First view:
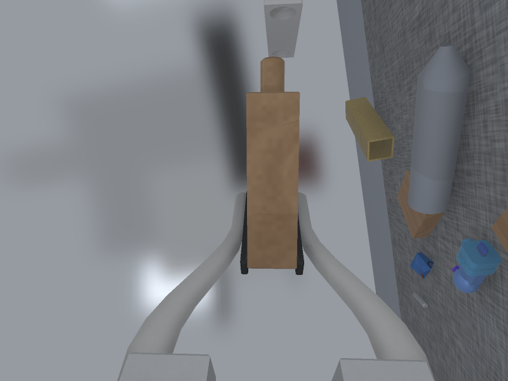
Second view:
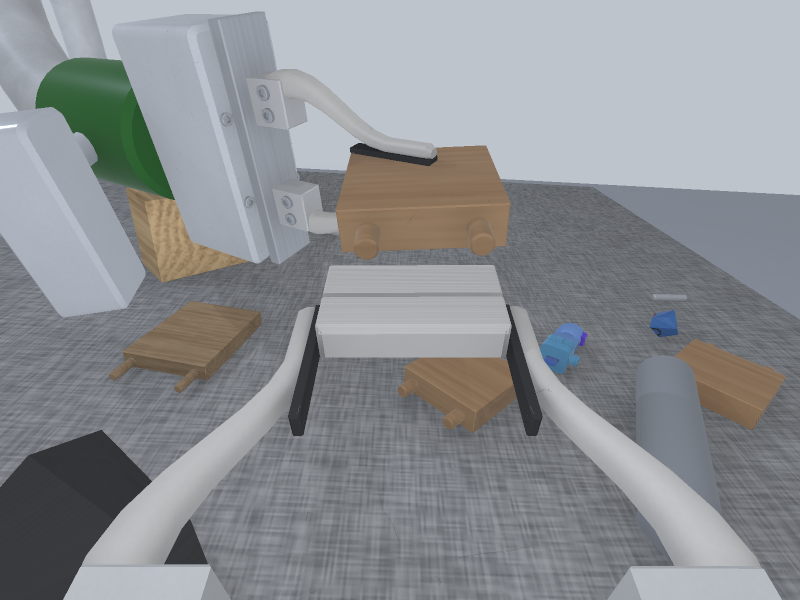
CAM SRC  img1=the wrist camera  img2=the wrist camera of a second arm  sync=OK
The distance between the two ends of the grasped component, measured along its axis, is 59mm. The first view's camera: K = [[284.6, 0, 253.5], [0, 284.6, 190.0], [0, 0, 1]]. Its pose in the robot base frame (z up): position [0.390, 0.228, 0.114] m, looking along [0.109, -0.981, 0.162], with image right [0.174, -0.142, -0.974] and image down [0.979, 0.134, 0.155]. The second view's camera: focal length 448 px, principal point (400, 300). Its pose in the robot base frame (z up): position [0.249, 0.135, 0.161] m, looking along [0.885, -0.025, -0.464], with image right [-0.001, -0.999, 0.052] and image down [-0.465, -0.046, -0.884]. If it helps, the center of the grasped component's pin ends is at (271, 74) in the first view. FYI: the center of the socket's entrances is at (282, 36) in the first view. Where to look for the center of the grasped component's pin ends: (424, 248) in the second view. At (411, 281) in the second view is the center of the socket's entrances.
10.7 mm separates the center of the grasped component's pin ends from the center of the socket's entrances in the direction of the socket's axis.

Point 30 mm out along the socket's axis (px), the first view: (281, 131)
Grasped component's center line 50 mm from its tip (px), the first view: (270, 218)
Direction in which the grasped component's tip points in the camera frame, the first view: [0.00, -0.99, -0.14]
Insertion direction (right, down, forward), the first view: [0.00, -0.99, -0.14]
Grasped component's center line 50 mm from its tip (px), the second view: (419, 176)
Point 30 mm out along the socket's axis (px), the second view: (410, 225)
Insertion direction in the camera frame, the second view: [-0.01, 0.61, -0.79]
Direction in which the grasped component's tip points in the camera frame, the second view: [-0.01, 0.61, -0.79]
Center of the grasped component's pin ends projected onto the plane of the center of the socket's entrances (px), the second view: (425, 270)
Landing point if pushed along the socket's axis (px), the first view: (271, 41)
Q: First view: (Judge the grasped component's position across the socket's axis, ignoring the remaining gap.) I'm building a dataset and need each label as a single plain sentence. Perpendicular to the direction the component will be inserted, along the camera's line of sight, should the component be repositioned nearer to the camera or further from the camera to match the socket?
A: It should be repositioned nearer to the camera.
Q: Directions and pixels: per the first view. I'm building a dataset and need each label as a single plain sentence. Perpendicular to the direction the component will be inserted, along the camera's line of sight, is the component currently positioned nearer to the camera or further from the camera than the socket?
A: It is positioned further from the camera.
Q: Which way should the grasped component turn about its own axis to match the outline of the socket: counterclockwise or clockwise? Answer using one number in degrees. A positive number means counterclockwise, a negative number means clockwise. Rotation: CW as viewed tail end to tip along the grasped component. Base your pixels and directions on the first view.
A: 2
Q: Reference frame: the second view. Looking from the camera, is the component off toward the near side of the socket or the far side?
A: Near side
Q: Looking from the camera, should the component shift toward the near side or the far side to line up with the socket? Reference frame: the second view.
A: Far side
